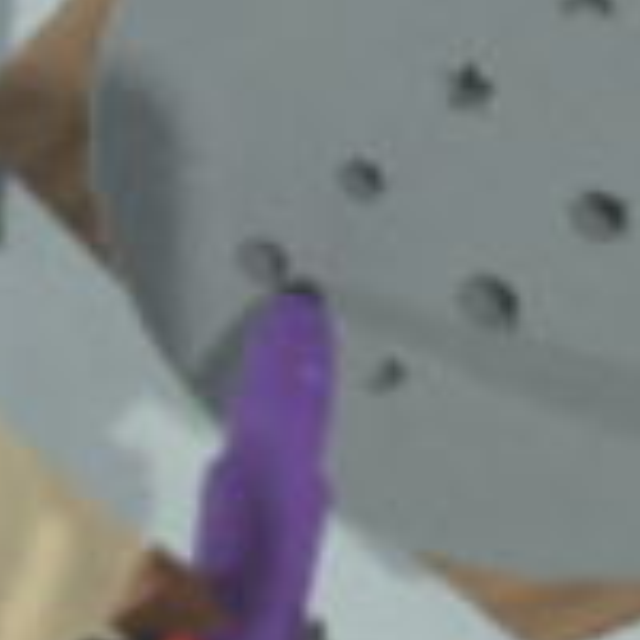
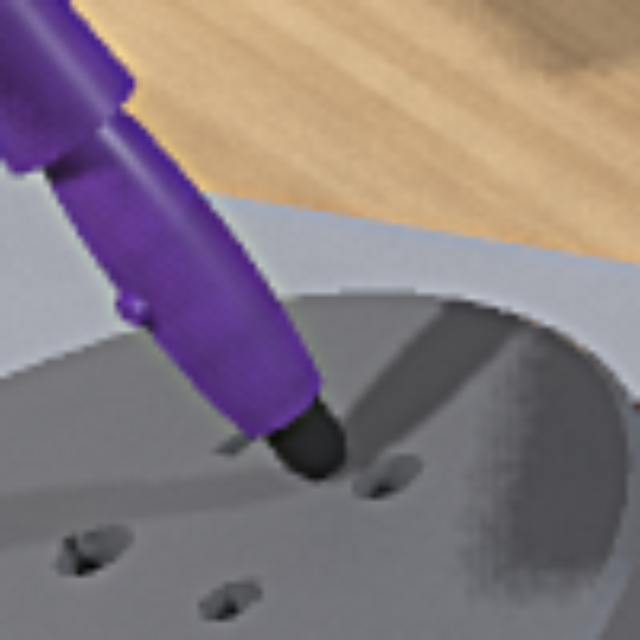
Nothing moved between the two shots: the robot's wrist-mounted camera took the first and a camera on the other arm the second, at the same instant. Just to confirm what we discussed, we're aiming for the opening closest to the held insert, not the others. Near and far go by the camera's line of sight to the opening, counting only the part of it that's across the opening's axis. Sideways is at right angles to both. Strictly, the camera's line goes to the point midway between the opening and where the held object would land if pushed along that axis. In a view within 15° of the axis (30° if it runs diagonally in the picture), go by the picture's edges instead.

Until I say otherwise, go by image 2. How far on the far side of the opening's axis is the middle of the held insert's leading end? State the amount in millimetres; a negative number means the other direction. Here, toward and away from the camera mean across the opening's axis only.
3.2
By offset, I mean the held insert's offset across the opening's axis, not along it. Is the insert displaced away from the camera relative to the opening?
Yes
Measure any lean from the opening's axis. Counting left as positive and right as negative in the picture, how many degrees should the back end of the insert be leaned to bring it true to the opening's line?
-13°
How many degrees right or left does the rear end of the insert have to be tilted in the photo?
13° right.
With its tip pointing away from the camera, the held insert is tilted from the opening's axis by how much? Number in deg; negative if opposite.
-5
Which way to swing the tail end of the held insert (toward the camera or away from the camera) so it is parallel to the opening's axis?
Toward
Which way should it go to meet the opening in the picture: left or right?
Right
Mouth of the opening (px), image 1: (262, 262)
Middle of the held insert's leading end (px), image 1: (302, 291)
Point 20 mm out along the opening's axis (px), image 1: (177, 379)
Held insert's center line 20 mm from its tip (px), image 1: (278, 423)
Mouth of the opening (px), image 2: (387, 476)
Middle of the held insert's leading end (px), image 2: (329, 467)
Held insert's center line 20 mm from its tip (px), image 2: (153, 234)
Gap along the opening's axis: 0.7 mm
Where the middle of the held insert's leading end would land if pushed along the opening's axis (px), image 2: (332, 475)
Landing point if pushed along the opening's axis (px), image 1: (304, 288)
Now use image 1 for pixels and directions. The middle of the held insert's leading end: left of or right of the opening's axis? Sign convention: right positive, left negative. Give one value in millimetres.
4.6
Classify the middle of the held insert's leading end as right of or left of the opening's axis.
Right
